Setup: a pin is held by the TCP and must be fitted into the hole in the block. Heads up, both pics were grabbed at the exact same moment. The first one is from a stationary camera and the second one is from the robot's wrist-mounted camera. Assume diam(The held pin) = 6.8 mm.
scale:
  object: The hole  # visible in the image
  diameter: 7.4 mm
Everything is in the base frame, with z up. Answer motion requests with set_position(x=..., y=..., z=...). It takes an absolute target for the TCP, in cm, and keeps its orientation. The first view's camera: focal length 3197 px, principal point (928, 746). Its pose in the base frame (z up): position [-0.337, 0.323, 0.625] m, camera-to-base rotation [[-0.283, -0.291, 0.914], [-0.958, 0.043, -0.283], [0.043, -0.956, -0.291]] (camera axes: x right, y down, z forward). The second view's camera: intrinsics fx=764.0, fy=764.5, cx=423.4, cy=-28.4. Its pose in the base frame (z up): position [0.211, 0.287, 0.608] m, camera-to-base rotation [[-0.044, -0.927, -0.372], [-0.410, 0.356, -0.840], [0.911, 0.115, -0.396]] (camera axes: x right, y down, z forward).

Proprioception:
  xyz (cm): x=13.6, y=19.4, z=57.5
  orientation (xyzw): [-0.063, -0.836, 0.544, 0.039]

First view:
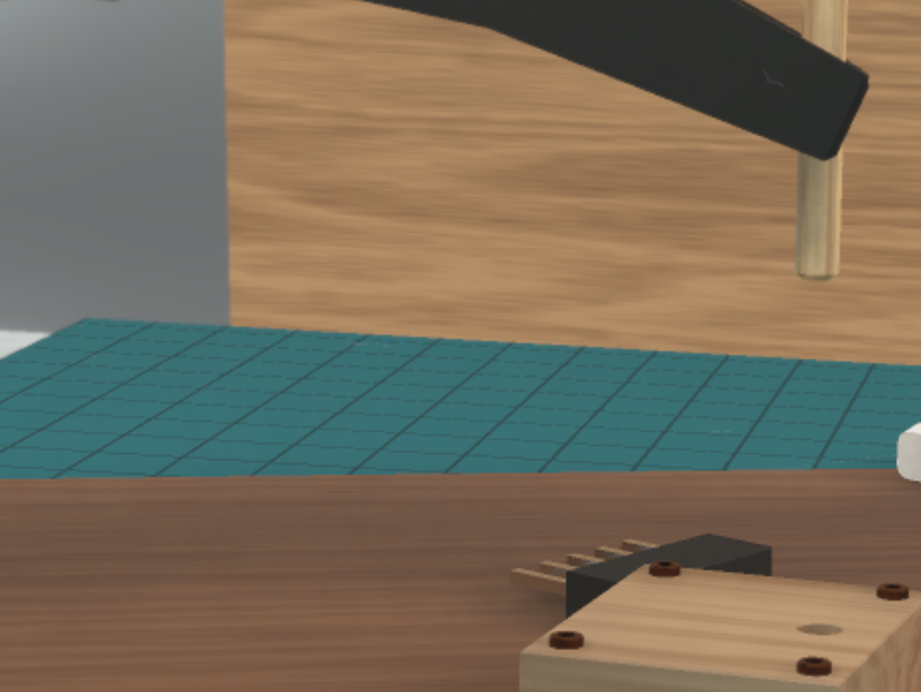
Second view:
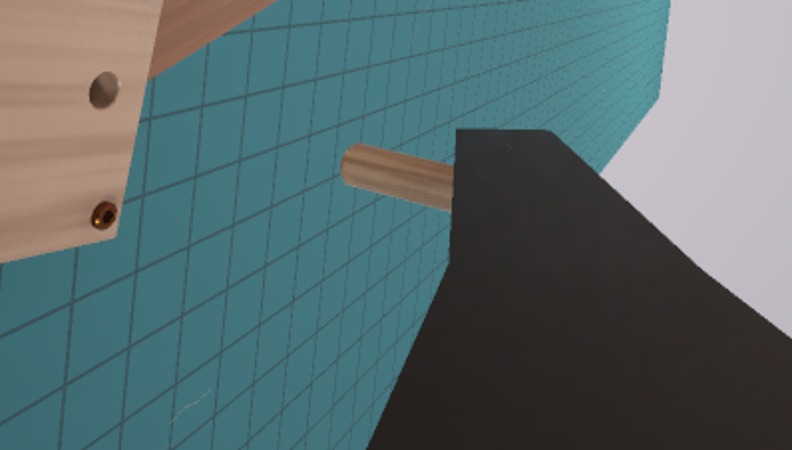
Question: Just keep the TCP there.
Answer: set_position(x=13.6, y=19.4, z=57.5)
